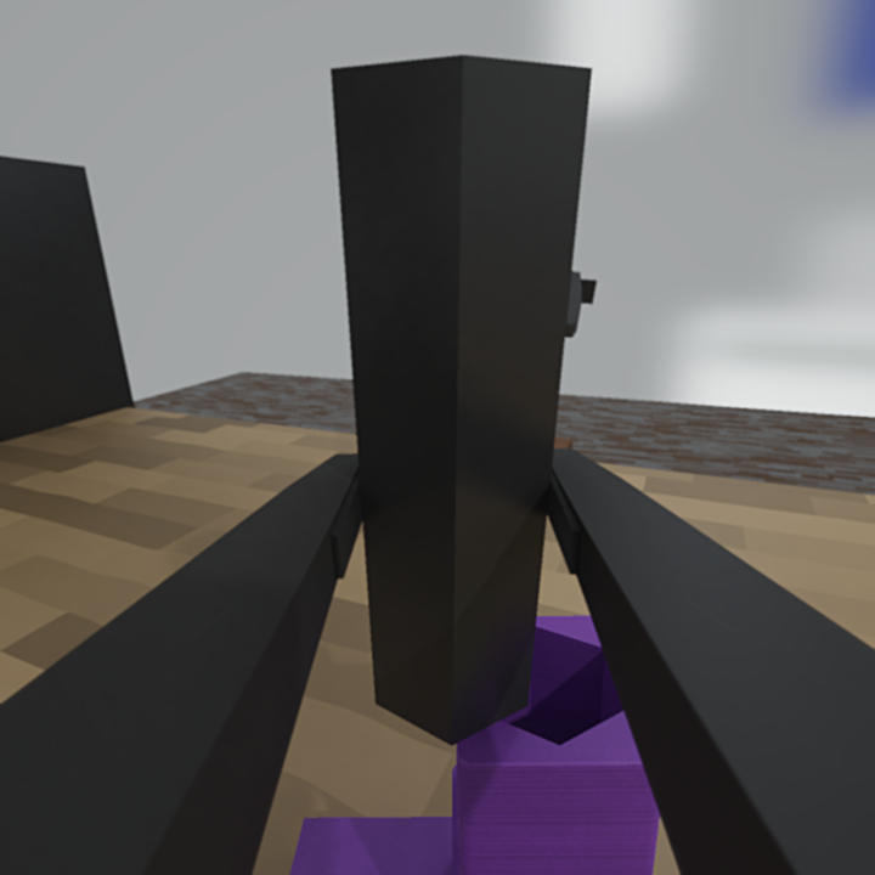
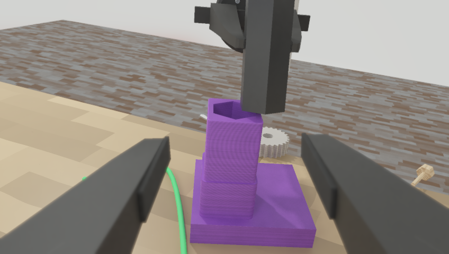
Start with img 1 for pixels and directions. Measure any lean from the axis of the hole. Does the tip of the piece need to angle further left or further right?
Further right

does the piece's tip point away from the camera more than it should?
yes

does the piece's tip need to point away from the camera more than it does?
no

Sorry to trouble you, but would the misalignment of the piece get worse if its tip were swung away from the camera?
Yes

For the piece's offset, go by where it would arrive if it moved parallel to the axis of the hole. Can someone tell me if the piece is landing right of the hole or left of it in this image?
It's landing left of it.

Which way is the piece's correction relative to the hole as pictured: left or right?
Right
